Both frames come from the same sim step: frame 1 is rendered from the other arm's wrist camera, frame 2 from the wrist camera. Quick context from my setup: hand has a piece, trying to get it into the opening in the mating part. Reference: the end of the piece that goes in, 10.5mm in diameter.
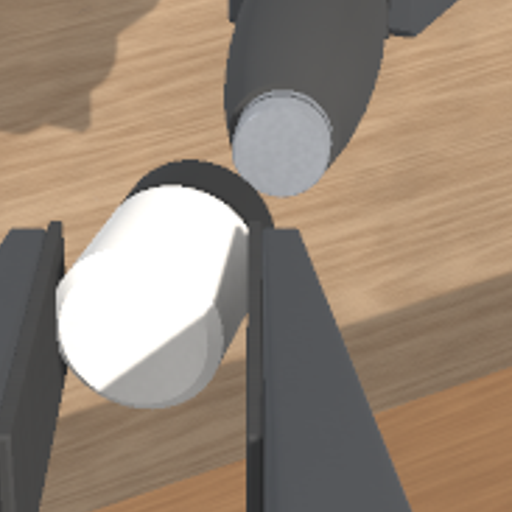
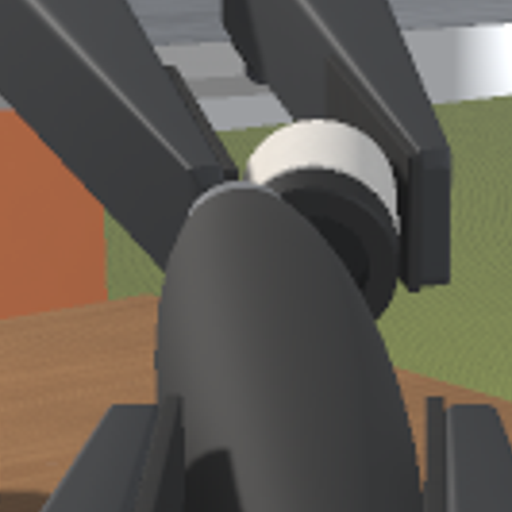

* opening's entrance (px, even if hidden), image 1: (199, 232)
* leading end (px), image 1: (279, 153)
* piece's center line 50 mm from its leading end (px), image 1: (315, 14)
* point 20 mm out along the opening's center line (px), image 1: (243, 163)
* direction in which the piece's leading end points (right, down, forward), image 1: [-0.11, 0.41, -0.91]
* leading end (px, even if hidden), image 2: (239, 231)
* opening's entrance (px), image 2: (314, 269)
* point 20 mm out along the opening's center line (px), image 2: (310, 345)
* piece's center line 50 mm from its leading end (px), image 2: (288, 447)
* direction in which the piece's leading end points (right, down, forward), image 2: [-0.15, -0.42, 0.89]
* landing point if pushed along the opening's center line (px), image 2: (243, 205)
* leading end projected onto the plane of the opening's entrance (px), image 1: (263, 180)
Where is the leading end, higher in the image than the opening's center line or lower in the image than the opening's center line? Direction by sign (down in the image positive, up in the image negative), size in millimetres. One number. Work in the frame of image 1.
-7
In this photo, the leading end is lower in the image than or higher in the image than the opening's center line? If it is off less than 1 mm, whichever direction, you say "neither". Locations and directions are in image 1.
higher
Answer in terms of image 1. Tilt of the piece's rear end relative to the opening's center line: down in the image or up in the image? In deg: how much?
0°
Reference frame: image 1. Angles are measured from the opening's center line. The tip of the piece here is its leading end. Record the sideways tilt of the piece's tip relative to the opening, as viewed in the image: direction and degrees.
Right, 7°
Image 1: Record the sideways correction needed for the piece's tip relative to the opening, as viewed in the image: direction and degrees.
Left, 7°
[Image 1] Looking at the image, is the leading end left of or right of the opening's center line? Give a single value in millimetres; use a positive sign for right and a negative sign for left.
+7
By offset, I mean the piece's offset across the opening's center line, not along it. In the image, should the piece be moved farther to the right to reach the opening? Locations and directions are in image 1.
No
